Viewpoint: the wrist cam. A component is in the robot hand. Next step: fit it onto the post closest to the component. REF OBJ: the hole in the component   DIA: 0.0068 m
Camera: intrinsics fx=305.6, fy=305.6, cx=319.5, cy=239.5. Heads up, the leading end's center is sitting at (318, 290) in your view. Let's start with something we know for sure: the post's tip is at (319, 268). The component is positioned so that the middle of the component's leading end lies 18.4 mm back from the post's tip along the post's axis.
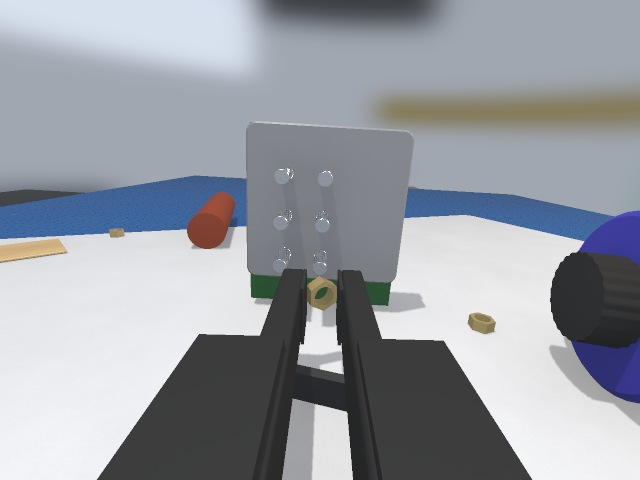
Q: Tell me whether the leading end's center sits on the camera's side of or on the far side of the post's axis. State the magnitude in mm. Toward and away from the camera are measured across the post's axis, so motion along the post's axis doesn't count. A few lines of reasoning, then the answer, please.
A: Leading end at (318, 290), post at (319, 268)
Gap along the axis ≈ 18.4 mm
Pushed straight on, it lands at (319, 271)
Its miss has a component of 2.5 px away from the camera
Scale that way ≈ 2.27 px/mm
Offset = 2.5 / 2.27 = 1.1 mm
=> 1.1 mm to the far side
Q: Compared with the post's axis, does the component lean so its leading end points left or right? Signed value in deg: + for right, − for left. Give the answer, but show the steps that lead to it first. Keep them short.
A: Leading end at (318, 290)
10 mm back along its center line: (330, 302)
If it were straight, that would be at (318, 303)
The difference has a component of 12.1 px right
At about 3.08 px/mm, that's 12.1 / 3.08 = 3.9 mm
Its tail end leans asin(3.9 / 10) = 23° that way, so its leading end points left
=> -23
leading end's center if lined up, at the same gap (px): (318, 287)
